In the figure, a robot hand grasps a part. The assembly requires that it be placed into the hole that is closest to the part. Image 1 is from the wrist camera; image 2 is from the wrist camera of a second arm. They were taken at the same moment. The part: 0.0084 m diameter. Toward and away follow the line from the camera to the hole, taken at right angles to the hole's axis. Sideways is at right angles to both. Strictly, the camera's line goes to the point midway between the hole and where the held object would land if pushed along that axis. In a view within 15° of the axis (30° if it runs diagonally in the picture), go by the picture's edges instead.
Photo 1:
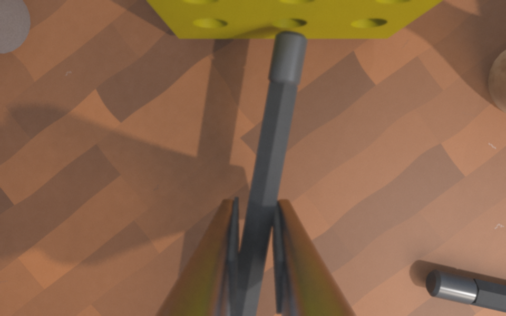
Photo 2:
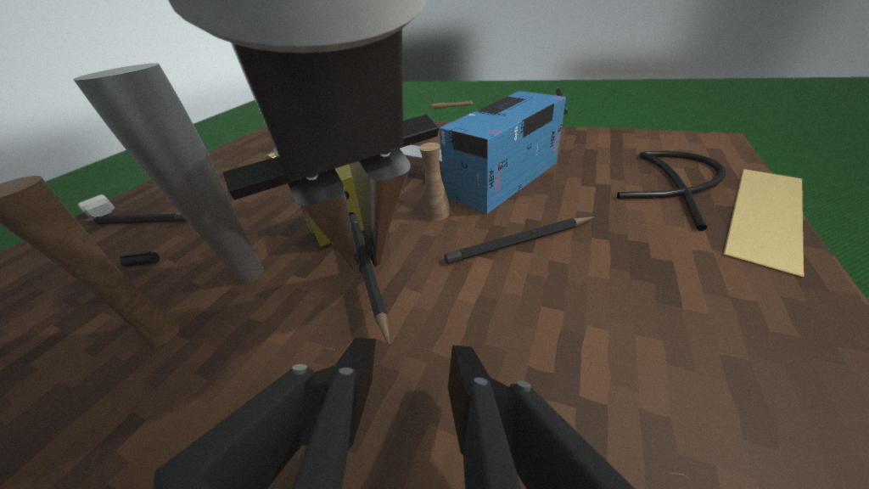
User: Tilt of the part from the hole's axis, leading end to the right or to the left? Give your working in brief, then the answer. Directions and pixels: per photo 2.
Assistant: Leading end at (352, 218)
50 mm back along its center line: (362, 254)
If it were straight, that would be at (374, 249)
The difference has a component of 12.0 px to the left
At about 1.41 px/mm, that's 12.0 / 1.41 = 8.5 mm
Its back end leans asin(8.5 / 50) = 10° that way, so its leading end points to the right
Final answer: right

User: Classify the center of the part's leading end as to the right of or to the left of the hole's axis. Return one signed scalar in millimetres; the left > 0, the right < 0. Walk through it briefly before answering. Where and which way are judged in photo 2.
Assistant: Leading end at (352, 218), hole at (350, 217)
Gap along the axis ≈ 2.8 mm
Pushed straight in, it lands at (351, 216)
Its miss has a component of 0.9 px to the right
Scale that way ≈ 1.21 px/mm
Offset = 0.9 / 1.21 = 0.7 mm
Final answer: -0.7

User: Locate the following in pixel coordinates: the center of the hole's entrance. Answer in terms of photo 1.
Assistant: (289, 23)

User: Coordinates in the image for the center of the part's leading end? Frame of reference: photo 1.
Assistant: (292, 34)

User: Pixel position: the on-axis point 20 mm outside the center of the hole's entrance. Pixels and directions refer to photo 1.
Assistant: (289, 102)

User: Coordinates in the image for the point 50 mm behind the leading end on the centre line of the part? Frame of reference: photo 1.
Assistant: (258, 224)

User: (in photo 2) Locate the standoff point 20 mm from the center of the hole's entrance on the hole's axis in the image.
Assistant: (358, 228)

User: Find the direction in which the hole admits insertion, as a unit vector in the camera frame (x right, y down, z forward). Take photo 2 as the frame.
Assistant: [-0.49, -0.51, 0.70]

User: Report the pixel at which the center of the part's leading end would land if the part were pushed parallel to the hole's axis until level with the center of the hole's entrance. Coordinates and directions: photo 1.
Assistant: (292, 23)
